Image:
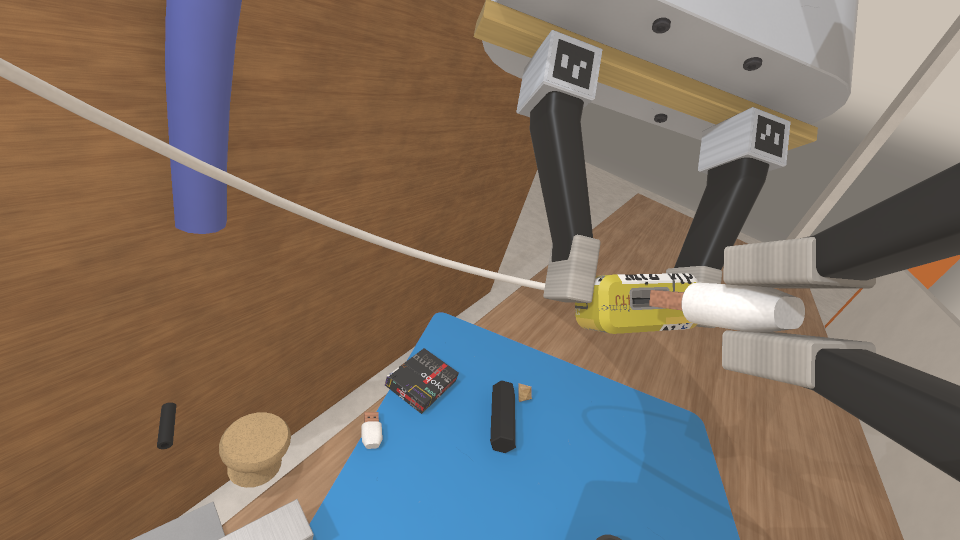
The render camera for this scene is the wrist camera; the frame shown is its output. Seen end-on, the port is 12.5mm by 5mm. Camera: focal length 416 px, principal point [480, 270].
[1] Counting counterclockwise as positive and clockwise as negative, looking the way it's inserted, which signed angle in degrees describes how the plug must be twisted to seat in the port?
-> 4.7°
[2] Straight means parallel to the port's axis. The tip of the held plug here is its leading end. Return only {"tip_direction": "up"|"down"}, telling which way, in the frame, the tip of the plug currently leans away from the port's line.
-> {"tip_direction": "up"}
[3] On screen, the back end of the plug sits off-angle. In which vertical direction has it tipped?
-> Down
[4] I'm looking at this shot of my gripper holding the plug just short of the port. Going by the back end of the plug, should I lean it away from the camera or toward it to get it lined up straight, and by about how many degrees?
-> Toward the camera, 9.1°
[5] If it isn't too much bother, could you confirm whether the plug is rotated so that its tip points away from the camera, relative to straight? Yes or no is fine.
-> No
